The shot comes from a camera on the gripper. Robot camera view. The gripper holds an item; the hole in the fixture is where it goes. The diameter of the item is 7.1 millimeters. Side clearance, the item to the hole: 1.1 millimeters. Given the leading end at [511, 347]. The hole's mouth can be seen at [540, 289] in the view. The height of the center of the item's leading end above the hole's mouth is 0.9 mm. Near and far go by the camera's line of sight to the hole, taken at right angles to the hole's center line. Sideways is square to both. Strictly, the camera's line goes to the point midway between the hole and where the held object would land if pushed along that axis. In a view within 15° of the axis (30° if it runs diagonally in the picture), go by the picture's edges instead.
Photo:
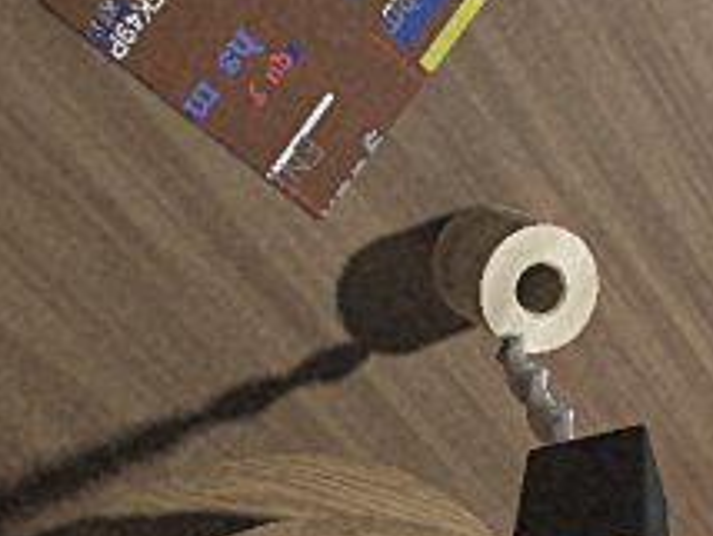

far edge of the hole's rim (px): [560, 301]
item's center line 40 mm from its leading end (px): [561, 437]
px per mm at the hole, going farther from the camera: 5.1
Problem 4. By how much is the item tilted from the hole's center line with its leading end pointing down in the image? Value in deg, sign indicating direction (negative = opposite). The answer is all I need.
-10
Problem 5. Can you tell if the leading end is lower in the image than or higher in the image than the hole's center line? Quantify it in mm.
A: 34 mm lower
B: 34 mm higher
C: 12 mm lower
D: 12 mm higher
C
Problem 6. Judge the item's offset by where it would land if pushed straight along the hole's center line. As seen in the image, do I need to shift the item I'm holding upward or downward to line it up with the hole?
upward
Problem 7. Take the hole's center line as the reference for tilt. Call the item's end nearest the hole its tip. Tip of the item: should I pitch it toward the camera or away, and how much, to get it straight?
Toward, 7°
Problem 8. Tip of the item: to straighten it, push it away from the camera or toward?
Toward
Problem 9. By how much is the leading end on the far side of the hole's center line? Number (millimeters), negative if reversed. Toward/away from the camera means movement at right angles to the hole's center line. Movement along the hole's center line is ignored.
0
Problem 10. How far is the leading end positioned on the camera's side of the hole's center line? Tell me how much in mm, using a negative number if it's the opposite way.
0
